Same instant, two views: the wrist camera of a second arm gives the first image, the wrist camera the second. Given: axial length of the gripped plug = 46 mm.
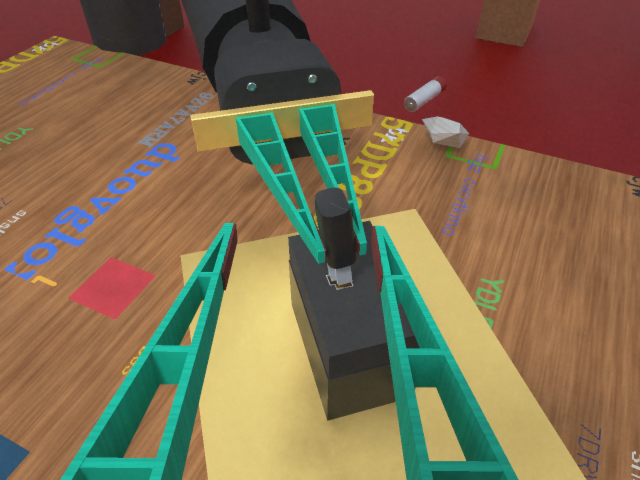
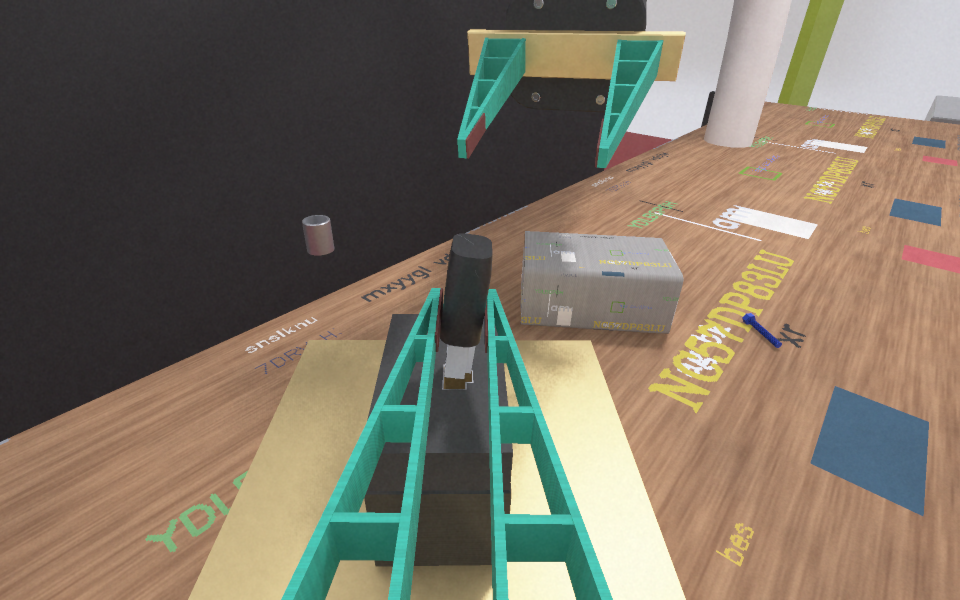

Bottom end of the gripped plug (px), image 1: (341, 274)
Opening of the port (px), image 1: (340, 277)
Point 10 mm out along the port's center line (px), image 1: (341, 262)
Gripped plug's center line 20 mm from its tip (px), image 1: (337, 245)
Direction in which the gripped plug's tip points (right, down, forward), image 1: [0.11, 0.68, 0.73]
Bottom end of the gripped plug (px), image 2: (454, 367)
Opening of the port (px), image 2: (454, 376)
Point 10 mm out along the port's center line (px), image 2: (454, 353)
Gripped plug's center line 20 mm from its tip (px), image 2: (461, 318)
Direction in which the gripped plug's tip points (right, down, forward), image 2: [-0.14, 0.85, 0.51]
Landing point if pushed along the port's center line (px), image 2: (454, 374)
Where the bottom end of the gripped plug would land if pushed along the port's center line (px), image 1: (341, 279)
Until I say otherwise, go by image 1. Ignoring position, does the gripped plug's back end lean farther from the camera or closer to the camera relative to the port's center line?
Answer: Closer
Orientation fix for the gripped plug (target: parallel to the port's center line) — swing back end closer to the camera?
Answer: No
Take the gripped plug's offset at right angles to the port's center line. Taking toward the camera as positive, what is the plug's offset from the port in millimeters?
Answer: 0.9 mm
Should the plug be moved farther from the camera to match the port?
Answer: Yes
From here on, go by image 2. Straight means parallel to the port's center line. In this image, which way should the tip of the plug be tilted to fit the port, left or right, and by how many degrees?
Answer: Right, 6.9 degrees
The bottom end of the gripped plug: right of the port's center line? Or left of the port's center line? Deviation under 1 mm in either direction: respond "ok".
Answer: ok
